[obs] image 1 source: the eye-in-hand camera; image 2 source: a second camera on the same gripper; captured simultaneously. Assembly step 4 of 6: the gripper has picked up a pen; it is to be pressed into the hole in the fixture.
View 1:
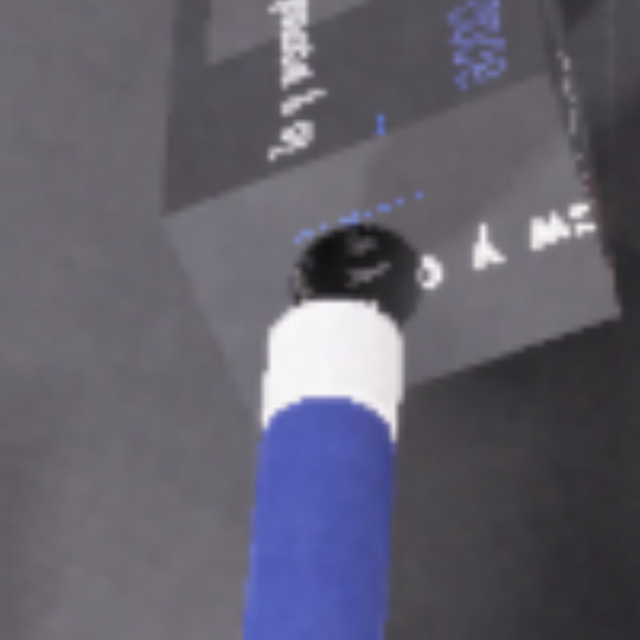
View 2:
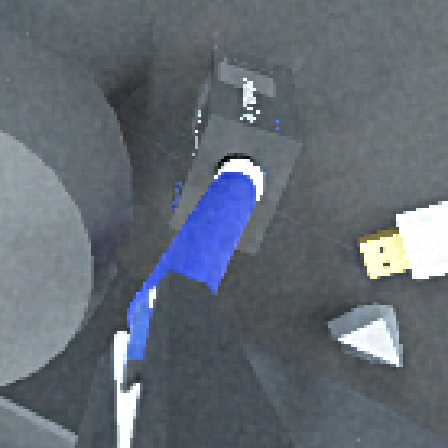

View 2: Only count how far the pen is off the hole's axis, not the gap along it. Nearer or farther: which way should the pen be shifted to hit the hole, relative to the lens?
Farther
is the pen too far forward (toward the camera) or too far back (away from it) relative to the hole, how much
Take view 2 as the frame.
too far forward, 1.8 mm
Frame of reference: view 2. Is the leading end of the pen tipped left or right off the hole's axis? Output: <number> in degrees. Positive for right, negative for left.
8
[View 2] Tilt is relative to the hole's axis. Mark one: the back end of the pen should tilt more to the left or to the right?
right
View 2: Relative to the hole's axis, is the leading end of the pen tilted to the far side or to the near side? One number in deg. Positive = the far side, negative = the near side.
12
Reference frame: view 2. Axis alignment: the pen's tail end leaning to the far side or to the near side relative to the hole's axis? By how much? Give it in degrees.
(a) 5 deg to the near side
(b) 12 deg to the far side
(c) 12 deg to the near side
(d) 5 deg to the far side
c
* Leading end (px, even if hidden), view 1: [335, 339]
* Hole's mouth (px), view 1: [358, 285]
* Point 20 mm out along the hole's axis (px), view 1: [364, 425]
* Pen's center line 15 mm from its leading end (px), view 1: [324, 484]
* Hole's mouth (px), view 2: [236, 174]
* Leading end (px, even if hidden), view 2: [240, 181]
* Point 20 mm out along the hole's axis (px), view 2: [236, 214]
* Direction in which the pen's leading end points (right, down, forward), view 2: [0.28, -0.21, 0.94]
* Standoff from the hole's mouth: 7.3 mm
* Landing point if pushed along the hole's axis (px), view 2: [240, 167]
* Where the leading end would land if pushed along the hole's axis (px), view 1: [334, 291]
